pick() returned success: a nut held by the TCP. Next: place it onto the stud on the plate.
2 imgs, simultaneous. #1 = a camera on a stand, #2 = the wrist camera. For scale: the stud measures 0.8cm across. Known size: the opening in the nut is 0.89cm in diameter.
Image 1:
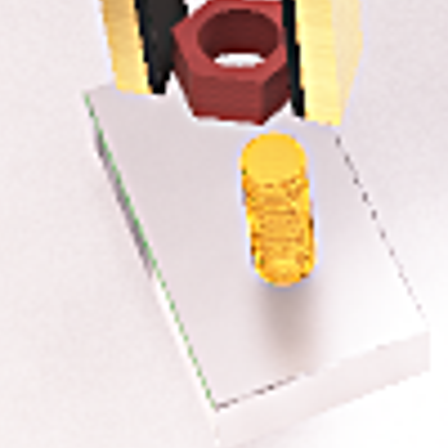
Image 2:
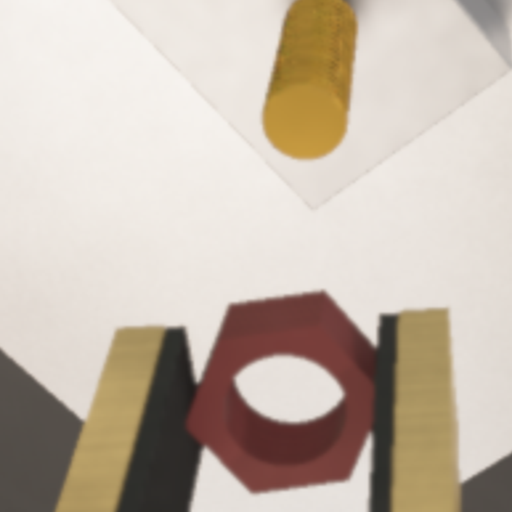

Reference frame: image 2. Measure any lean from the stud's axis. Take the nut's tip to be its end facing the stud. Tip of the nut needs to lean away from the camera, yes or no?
No
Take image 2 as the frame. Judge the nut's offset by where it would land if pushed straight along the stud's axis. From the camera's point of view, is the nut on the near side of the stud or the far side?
The far side.
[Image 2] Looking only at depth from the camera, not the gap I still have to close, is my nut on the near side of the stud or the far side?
It's on the far side.
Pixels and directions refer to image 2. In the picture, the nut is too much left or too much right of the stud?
Too much right
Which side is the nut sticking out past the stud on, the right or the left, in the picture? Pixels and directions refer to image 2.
right
